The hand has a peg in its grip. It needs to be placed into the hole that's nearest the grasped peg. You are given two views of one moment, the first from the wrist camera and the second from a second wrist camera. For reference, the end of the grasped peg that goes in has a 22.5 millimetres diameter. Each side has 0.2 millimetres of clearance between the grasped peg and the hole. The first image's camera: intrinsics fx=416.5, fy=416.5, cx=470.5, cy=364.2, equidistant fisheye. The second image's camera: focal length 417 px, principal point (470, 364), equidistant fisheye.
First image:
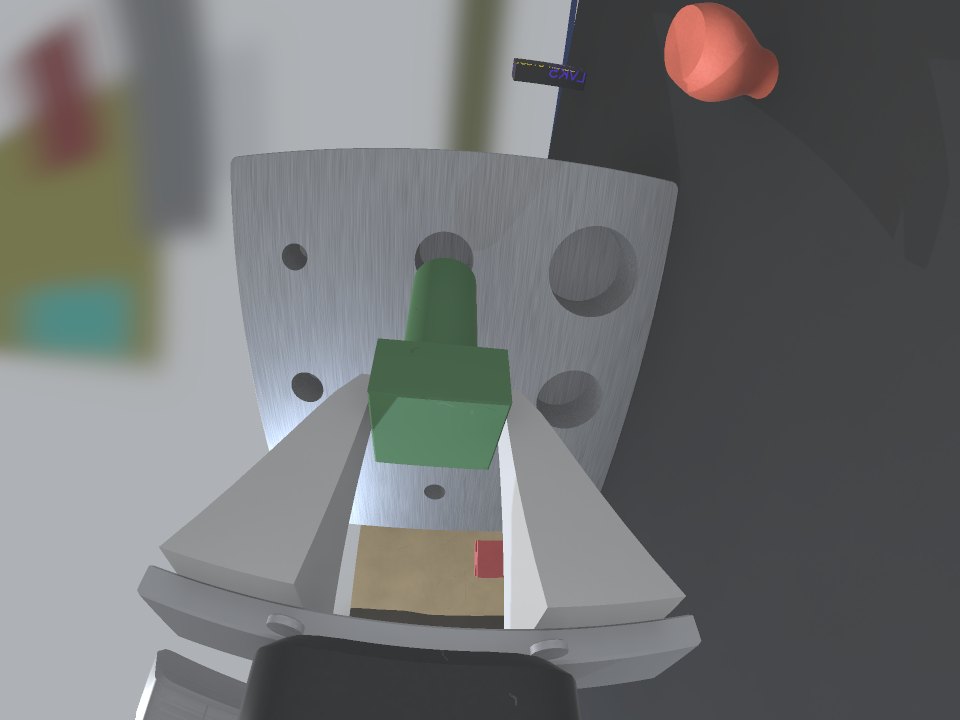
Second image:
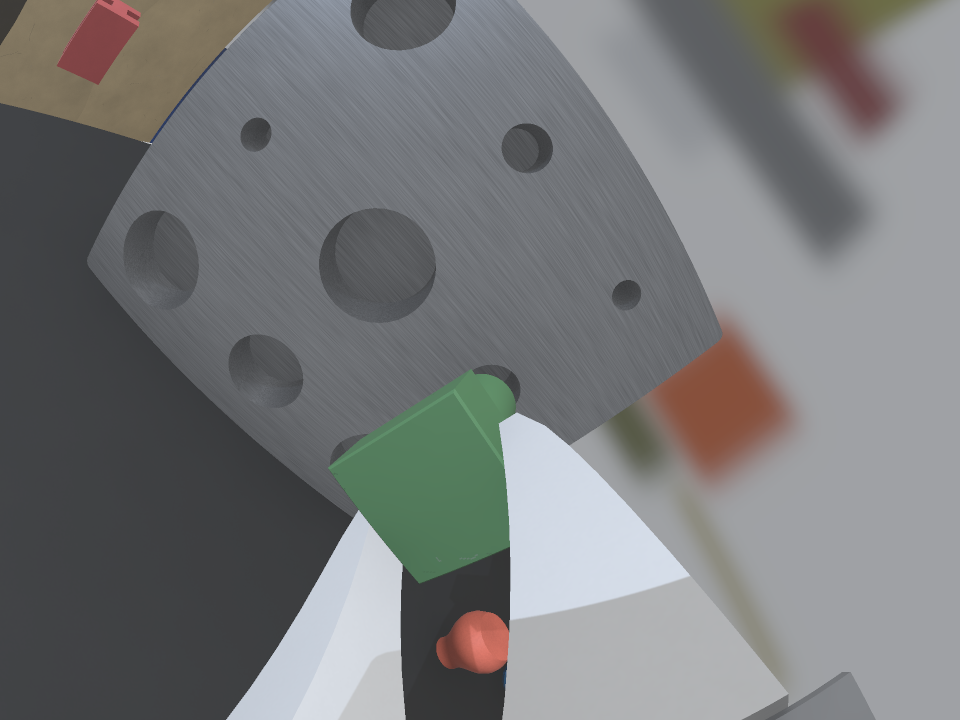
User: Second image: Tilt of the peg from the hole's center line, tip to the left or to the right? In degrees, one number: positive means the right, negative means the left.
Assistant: 10
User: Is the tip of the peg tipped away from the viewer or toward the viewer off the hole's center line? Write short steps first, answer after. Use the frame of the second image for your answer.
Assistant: Tip at (483, 404)
50 mm back along its center line: (451, 467)
If it were straight, that would be at (498, 516)
The difference has a component of 45.1 px toward the viewer
At about 2.96 px/mm, that's 45.1 / 2.96 = 15.2 mm
Its rear end leans asin(15.2 / 50) = 18° that way, so its tip points away from the viewer
So: Away
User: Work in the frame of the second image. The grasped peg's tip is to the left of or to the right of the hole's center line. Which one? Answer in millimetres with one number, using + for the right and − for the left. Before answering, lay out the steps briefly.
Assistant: Tip at (483, 404), hole at (490, 392)
Gap along the axis ≈ 12.8 mm
Pushed straight in, it lands at (480, 385)
Its miss has a component of 8.3 px to the left
Scale that way ≈ 2.72 px/mm
Offset = 8.3 / 2.72 = 3.1 mm
So: -3.1
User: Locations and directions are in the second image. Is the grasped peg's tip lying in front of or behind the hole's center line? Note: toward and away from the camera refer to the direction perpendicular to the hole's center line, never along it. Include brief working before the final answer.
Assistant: The second image: tip at (483, 404), hole at (490, 392)
The first image: tip at (445, 280), hole at (444, 260)
Let g be the gap along the axis, d the offset away from the second image's camera, and s the offset to the right in the second image
s ≈ -3.1 mm
In the second image it looks 3.9 mm out along the axis: 0.53 g + 0.85 d + 0.02 s = 3.9
In the first image it looks 7.2 mm out along the axis: 0.23 g - 0.88 d - 0.41 s = 7.2
Solving: g = 12.9 mm, d = -3.4 mm
So: In front
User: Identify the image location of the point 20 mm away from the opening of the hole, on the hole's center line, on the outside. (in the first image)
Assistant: (442, 273)
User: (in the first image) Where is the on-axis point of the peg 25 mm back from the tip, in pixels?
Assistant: (441, 327)
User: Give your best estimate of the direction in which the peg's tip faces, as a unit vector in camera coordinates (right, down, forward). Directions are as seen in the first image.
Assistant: [-0.01, -0.74, 0.67]
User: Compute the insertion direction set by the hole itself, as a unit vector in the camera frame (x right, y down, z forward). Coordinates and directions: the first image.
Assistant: [-0.03, -0.46, 0.89]
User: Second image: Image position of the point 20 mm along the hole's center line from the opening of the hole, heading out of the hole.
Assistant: (495, 423)
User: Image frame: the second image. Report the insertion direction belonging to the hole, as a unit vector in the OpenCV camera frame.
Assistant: [-0.05, -0.46, 0.88]
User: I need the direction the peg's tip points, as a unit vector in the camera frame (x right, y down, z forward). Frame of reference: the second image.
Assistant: [0.17, -0.20, 0.97]
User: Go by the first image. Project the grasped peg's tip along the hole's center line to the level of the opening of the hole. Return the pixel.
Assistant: (446, 271)
